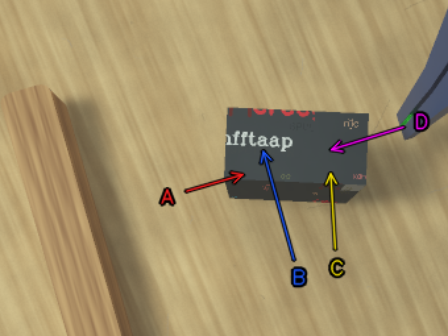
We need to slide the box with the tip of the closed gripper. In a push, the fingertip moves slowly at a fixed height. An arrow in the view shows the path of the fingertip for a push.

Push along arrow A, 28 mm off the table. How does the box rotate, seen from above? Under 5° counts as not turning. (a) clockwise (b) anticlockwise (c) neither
c
